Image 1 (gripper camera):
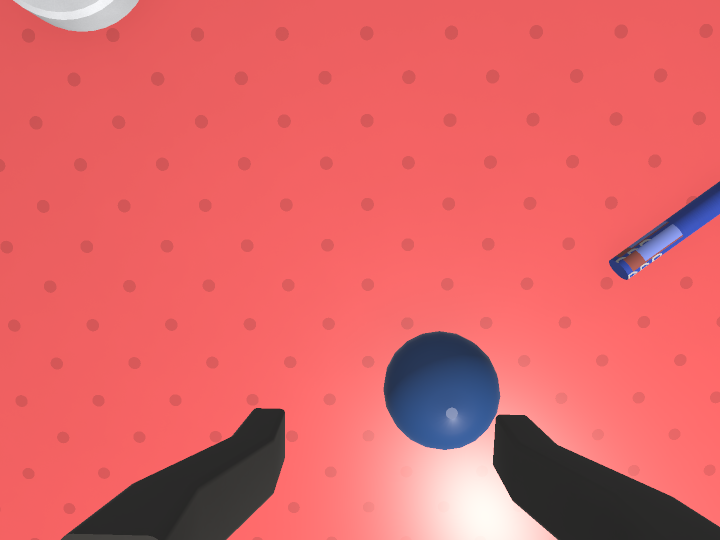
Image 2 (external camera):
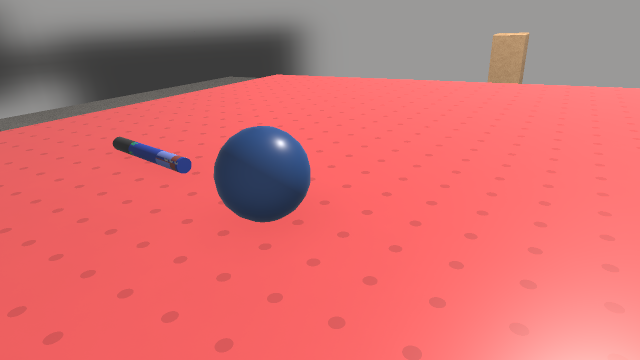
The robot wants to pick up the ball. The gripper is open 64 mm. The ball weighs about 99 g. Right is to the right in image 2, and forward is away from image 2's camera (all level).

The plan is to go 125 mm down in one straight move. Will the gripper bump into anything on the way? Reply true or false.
true
